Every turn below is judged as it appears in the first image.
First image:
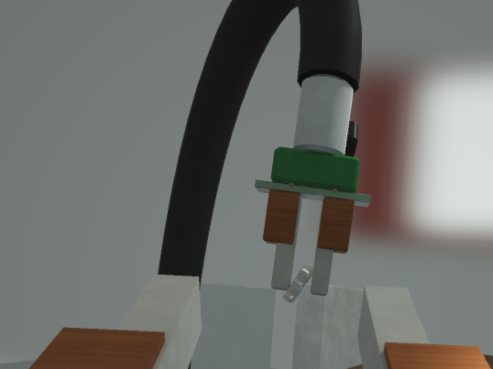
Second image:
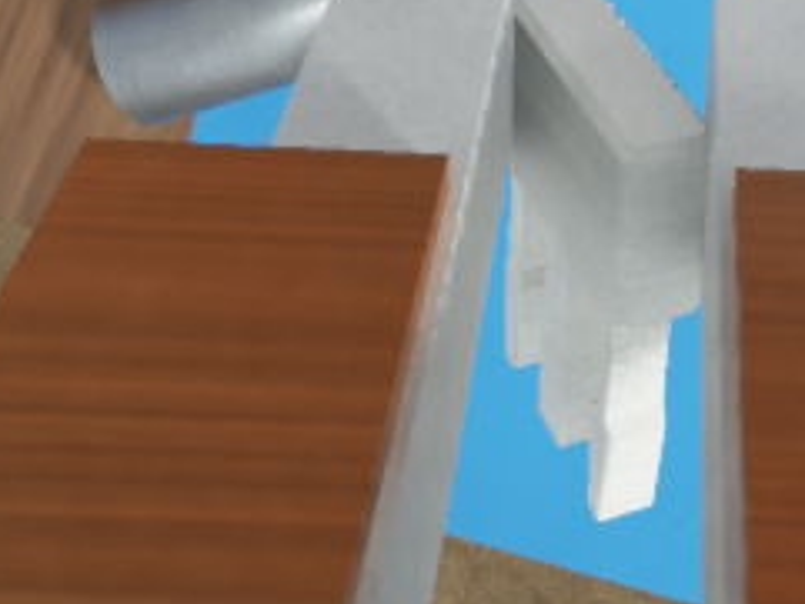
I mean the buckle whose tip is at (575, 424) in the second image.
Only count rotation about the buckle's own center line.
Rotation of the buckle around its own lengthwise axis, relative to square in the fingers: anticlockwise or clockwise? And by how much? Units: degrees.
Clockwise, 26 degrees

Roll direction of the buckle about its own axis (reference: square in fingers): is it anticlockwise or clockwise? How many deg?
Clockwise, 26 degrees
